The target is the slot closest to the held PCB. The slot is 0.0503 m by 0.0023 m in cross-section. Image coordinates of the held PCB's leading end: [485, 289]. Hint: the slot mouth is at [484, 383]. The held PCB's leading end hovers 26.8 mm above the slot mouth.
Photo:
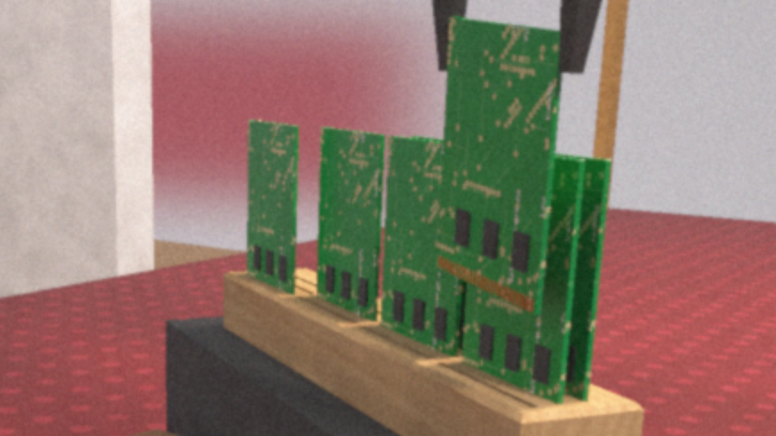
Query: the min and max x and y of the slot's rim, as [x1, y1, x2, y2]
[436, 362, 538, 407]
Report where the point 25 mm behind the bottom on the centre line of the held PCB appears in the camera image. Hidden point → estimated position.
[491, 199]
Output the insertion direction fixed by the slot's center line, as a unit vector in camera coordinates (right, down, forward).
[-0.03, 0.96, 0.29]
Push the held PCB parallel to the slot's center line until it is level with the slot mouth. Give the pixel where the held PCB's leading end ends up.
[478, 384]
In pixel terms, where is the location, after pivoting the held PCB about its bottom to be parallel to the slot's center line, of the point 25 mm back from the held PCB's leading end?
[491, 197]
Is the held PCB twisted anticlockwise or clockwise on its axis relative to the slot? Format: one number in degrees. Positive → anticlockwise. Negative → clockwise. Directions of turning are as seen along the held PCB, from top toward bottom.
2
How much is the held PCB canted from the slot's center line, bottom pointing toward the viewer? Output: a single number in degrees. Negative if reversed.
-6
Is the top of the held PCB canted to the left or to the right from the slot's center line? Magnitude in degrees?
0 degrees
